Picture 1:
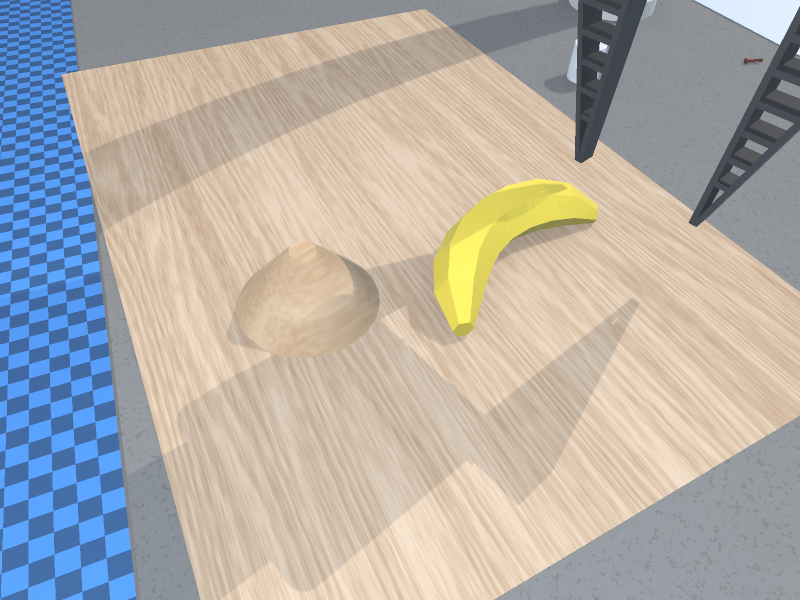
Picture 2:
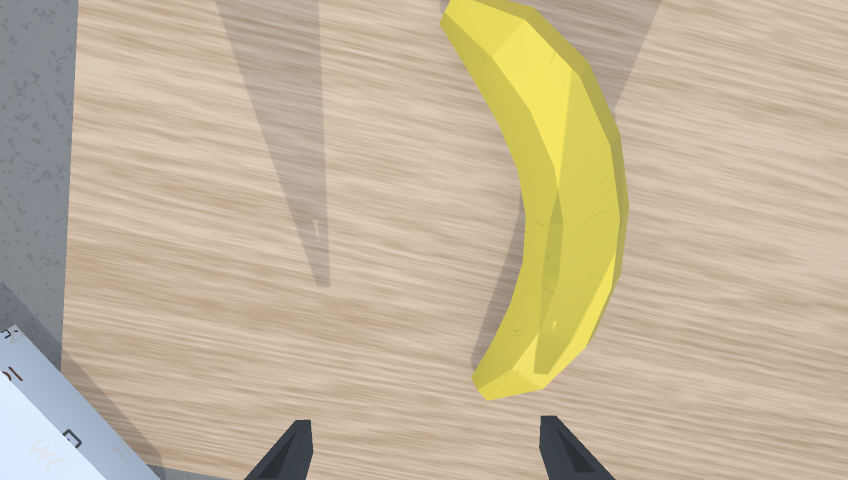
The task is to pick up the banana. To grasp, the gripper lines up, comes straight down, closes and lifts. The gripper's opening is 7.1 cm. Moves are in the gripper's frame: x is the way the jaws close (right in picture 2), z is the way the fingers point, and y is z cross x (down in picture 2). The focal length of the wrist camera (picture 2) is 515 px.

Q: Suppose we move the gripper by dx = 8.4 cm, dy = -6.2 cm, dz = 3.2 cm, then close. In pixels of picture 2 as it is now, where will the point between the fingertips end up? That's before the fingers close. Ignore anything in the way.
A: (669, 213)

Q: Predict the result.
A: A finger hits the banana on the way in.

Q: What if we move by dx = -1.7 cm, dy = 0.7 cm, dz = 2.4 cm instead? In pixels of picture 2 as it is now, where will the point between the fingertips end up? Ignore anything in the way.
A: (378, 408)

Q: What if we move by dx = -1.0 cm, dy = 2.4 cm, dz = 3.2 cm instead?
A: (399, 435)

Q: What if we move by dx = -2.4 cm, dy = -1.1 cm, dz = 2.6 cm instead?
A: (356, 361)

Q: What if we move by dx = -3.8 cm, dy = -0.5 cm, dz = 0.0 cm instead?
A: (303, 422)

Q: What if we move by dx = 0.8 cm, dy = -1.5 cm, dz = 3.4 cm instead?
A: (445, 340)
